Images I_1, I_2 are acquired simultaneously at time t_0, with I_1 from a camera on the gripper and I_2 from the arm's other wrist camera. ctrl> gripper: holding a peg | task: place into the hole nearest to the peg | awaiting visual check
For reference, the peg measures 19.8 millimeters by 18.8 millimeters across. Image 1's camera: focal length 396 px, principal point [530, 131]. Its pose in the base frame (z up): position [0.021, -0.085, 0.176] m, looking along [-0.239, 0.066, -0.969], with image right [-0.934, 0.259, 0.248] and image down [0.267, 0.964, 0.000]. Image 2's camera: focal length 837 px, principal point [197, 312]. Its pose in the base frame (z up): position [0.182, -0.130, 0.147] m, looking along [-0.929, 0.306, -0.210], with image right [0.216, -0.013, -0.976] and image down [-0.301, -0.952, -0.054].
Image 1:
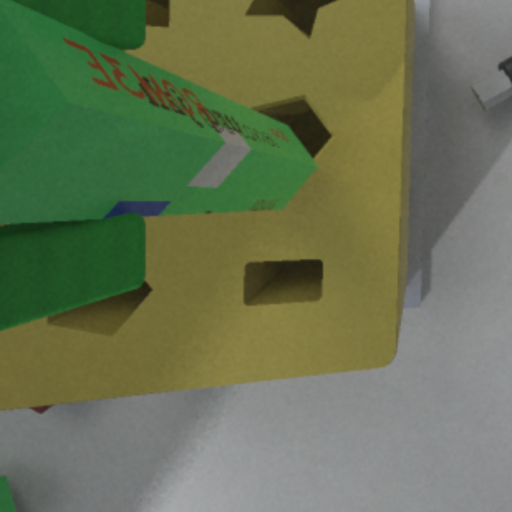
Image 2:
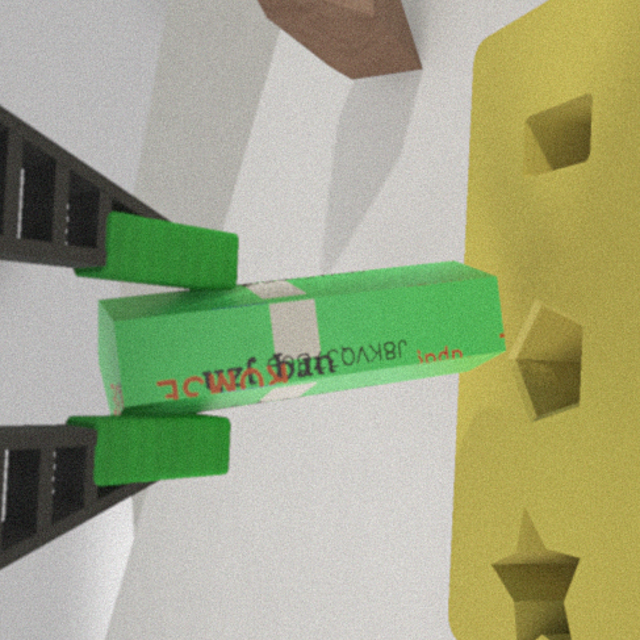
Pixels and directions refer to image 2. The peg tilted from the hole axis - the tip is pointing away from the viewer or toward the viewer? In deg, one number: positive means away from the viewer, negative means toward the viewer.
4
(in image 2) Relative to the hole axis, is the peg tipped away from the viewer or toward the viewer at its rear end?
toward
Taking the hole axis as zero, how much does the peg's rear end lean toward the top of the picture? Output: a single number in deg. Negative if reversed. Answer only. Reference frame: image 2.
-10
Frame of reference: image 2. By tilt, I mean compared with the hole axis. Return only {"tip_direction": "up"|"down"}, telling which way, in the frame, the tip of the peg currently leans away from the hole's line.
{"tip_direction": "up"}
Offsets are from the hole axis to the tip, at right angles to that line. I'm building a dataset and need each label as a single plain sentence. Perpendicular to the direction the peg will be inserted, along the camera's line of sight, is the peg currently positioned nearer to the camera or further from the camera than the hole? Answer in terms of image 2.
It is positioned further from the camera.
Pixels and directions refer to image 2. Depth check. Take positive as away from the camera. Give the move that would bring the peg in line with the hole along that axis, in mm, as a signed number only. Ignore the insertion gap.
-1
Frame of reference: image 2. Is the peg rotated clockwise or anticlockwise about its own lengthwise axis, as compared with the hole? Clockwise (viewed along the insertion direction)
anticlockwise
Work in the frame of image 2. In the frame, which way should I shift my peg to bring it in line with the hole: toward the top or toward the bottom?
bottom
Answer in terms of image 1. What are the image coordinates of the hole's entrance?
[288, 135]
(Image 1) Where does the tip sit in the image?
[270, 167]
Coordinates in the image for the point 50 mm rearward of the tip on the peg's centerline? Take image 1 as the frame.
[71, 130]
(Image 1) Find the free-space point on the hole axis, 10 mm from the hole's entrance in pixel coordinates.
[274, 135]
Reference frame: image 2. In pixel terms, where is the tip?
[471, 315]
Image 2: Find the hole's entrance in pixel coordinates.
[545, 361]
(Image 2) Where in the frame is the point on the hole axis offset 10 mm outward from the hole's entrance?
[494, 359]
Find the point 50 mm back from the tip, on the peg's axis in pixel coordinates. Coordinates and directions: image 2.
[194, 351]
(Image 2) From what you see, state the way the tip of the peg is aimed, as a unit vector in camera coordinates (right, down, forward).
[0.96, -0.11, 0.27]
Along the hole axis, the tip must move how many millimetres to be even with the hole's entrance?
14 mm
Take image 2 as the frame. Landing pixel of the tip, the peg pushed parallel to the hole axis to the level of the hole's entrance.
[544, 319]
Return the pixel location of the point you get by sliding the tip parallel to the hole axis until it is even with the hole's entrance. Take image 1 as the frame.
[290, 162]
